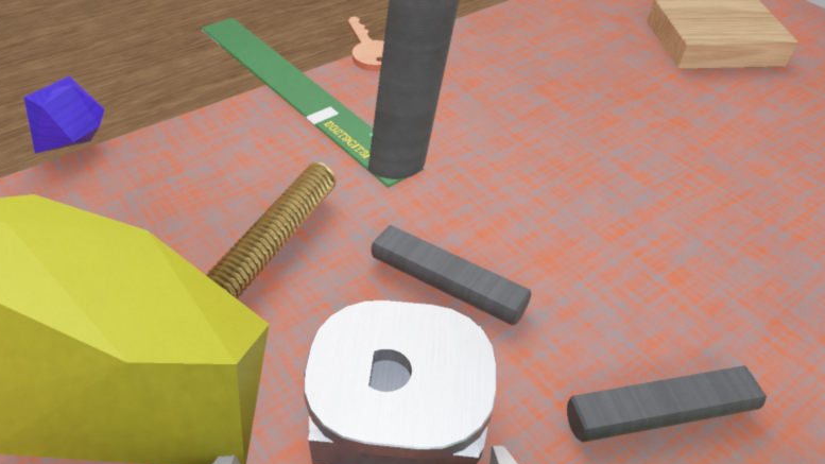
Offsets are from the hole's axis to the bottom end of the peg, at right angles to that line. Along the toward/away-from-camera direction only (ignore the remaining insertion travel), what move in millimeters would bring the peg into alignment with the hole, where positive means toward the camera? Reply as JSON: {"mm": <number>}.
{"mm": 1}
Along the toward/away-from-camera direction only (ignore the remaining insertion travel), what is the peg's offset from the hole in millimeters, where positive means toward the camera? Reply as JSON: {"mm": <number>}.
{"mm": -1}
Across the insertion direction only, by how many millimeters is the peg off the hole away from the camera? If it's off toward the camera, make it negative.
+1 mm
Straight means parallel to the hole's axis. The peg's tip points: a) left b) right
a
